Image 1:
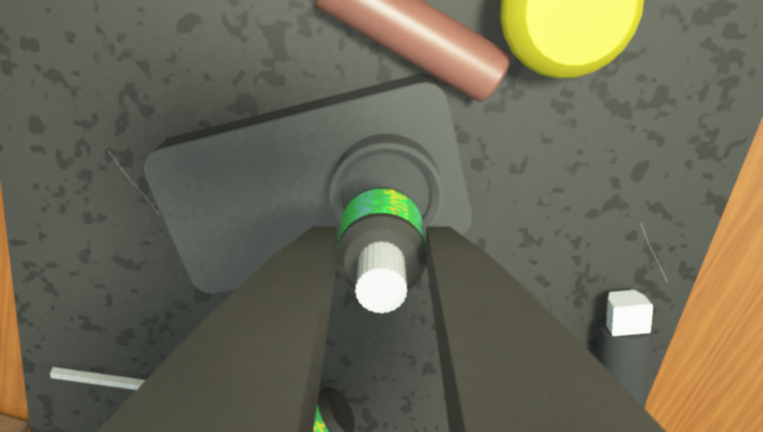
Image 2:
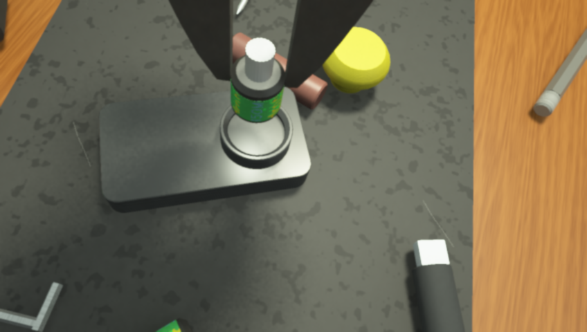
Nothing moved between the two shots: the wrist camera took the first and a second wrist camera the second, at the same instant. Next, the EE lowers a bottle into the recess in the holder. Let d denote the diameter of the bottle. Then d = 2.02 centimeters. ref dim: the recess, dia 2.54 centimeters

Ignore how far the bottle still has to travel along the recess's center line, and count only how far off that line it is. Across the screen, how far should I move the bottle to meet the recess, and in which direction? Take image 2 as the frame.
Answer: 1.4 mm to the right
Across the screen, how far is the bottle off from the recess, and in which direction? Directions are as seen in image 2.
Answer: 1.4 mm to the left
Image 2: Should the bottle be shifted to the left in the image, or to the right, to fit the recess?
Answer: It should be shifted to the right.
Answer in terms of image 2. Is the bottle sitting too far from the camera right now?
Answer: Yes
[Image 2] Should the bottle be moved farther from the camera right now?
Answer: No
